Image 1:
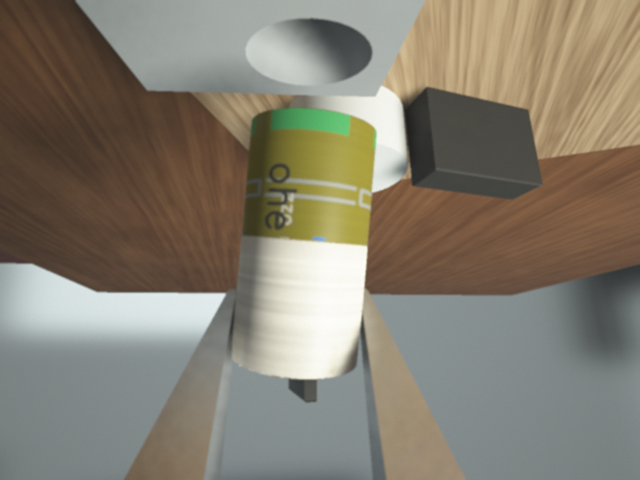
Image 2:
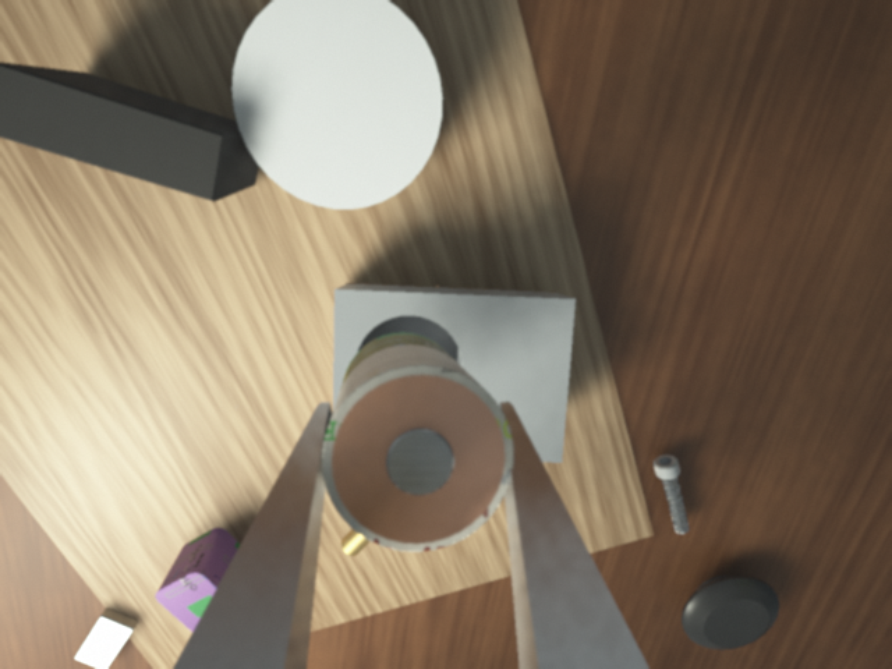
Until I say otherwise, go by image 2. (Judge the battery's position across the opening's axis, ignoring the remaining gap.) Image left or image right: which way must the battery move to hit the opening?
Image right
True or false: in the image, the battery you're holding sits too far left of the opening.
True
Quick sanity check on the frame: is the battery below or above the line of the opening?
Below
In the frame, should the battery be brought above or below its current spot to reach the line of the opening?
Above
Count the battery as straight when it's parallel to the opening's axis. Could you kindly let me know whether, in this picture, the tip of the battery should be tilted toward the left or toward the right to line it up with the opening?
The tip should be tilted toward the right.
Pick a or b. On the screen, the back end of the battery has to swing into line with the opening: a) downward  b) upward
a
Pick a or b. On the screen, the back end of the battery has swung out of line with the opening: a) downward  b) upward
b
